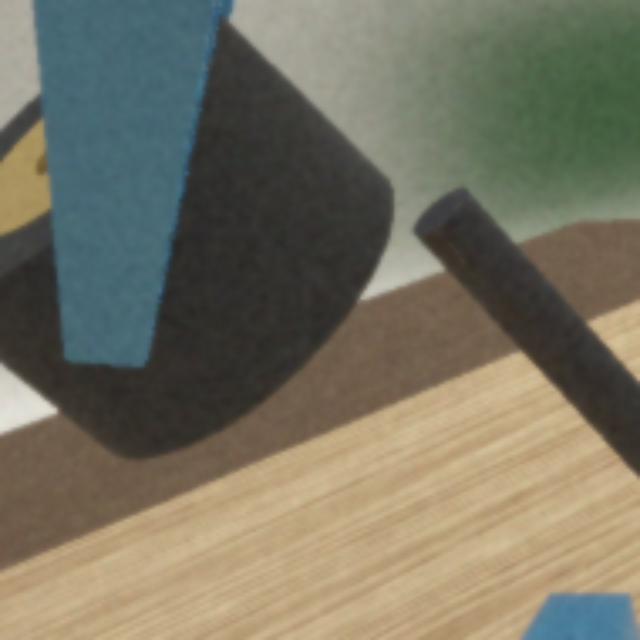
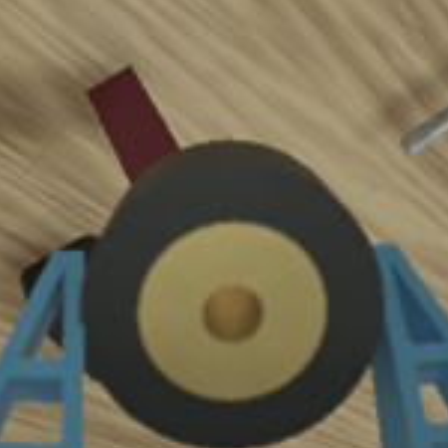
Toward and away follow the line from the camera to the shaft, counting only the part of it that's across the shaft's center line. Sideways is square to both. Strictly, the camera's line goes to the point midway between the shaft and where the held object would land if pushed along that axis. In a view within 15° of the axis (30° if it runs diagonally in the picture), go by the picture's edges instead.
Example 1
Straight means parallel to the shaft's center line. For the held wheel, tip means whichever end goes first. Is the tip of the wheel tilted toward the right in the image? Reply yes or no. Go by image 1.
yes
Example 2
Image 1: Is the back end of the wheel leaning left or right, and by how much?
Left, 3°
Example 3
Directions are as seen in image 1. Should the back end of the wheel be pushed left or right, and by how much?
Right, 3°
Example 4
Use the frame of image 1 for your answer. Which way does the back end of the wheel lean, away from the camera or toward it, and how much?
Toward the camera, 6 degrees.
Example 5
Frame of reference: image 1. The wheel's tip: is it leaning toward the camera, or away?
away
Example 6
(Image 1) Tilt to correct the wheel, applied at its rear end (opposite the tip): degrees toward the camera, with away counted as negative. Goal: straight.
-6°
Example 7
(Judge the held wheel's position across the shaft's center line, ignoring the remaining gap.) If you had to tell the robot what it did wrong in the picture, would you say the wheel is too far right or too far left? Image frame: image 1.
I'd say it's too far left.
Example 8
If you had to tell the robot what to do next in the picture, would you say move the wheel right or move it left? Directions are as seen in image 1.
I'd say move it right.
